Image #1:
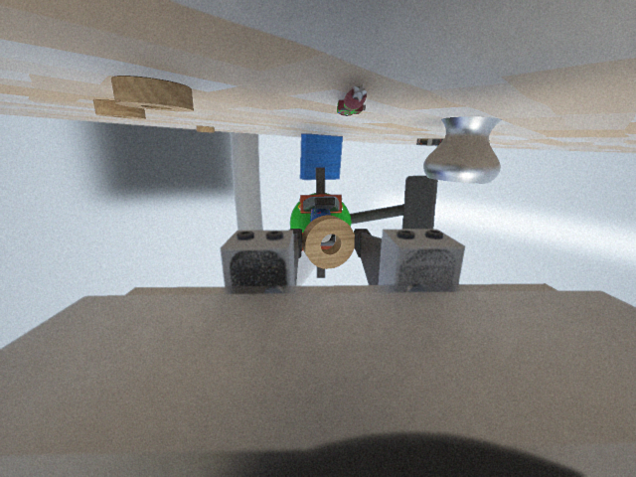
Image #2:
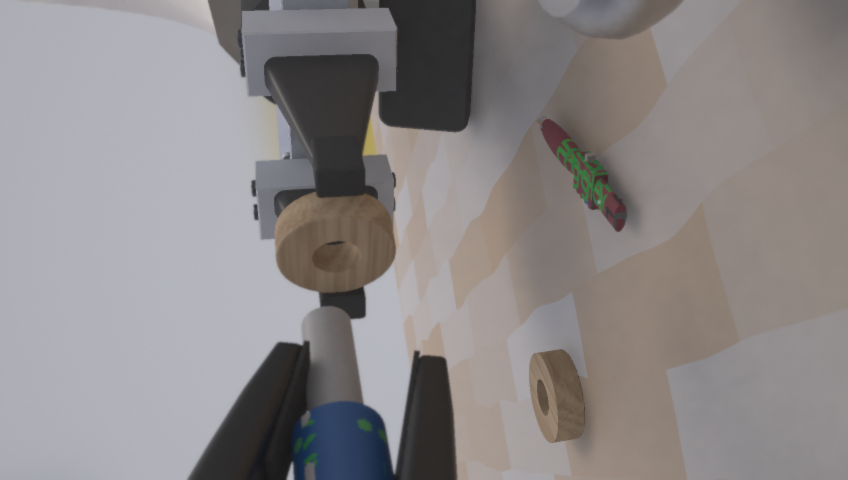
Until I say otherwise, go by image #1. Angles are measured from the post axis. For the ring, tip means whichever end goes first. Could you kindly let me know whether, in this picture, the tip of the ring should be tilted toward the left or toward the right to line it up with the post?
The tip should be tilted toward the right.
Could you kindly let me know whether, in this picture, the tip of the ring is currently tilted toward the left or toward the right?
The tip is tilted toward the left.
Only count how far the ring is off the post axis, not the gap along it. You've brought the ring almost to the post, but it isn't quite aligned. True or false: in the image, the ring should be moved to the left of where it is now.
True
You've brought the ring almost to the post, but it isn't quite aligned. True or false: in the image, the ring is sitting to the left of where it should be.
False
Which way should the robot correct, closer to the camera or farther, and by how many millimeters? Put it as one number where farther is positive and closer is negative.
+4 mm
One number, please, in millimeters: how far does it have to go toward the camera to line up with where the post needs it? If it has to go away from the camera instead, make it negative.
-4 mm
